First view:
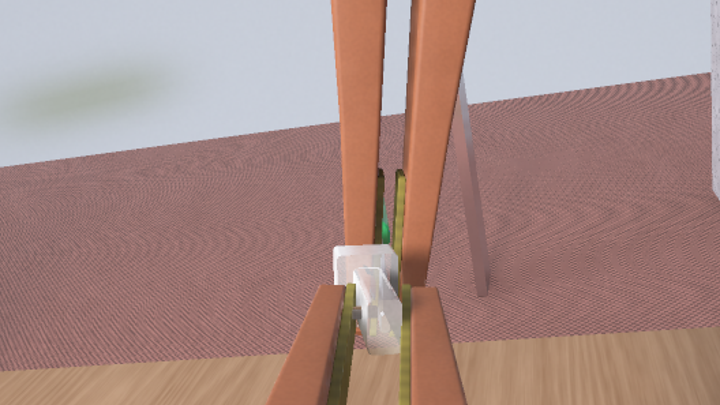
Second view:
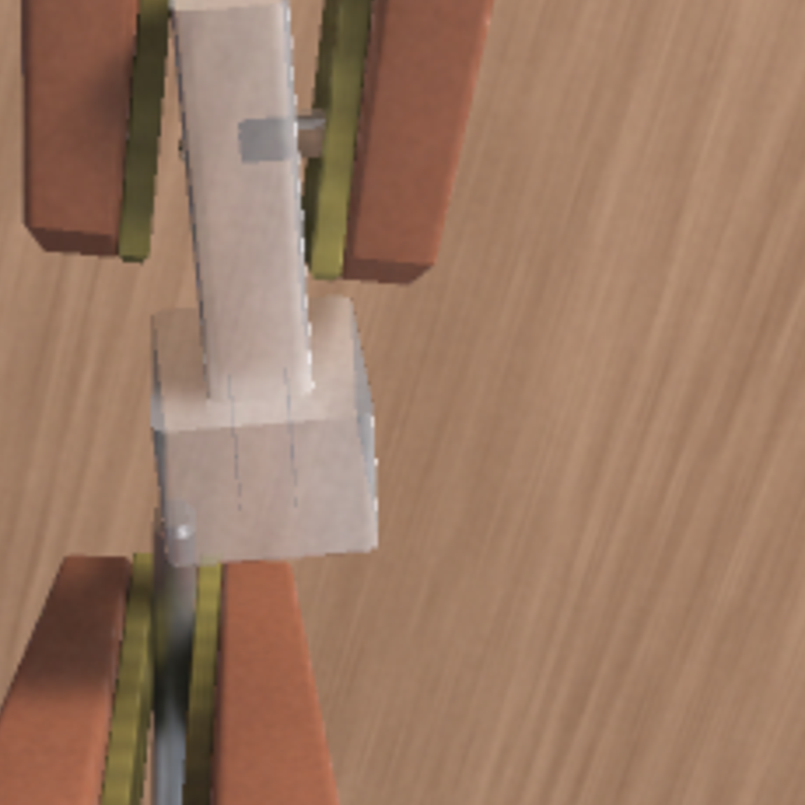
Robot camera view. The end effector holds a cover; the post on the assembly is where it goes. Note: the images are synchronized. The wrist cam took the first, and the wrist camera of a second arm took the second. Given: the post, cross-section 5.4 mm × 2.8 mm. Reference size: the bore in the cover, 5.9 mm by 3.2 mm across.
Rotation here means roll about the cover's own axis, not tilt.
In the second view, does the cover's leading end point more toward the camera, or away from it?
Away

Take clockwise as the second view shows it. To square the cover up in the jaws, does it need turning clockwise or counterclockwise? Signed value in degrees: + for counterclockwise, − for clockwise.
-1

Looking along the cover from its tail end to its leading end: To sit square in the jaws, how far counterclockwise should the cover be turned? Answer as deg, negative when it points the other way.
-1
